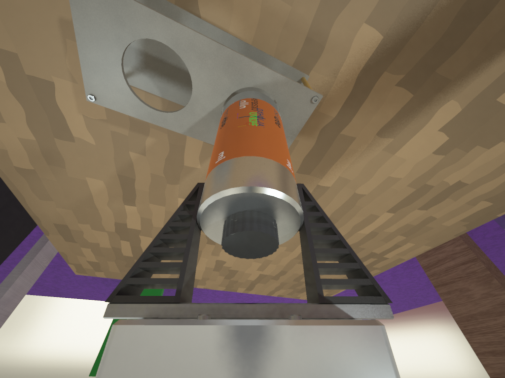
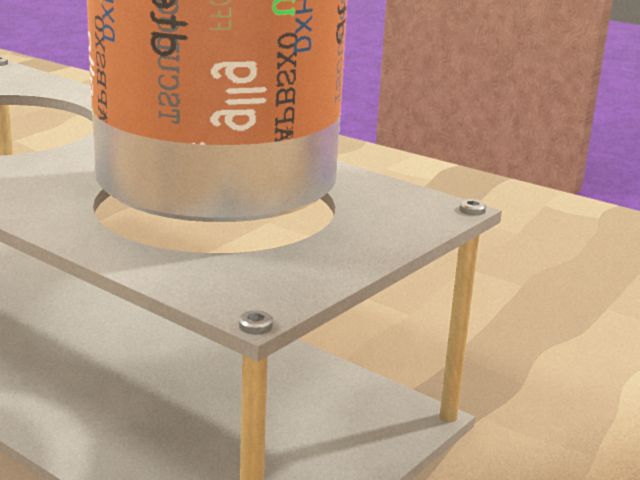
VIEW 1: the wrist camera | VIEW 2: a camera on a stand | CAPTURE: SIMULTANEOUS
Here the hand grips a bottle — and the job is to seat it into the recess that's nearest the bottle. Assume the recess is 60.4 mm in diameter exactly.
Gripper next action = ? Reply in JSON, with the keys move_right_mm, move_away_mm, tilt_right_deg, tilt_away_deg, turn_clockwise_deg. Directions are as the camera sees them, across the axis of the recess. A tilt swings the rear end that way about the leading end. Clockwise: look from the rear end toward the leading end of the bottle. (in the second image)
{"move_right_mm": -0.3, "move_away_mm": 0.1, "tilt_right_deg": 0, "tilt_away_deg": 0, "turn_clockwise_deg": 0}

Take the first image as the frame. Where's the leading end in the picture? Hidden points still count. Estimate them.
(251, 121)

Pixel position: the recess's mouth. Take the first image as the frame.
(250, 118)

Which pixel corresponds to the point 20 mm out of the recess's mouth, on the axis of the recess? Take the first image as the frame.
(250, 127)

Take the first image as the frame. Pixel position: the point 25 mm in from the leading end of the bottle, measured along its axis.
(250, 133)

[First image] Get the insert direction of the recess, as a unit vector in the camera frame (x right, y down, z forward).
[0.00, -0.71, 0.70]

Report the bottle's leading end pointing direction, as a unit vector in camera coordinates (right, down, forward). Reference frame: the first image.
[0.00, -0.71, 0.70]

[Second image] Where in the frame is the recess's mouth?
(215, 202)

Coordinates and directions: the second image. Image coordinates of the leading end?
(217, 178)

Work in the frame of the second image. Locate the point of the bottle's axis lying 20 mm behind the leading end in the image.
(217, 100)

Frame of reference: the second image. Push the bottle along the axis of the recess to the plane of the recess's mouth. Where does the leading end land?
(217, 203)

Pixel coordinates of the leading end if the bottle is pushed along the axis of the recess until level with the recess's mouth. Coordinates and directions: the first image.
(251, 118)
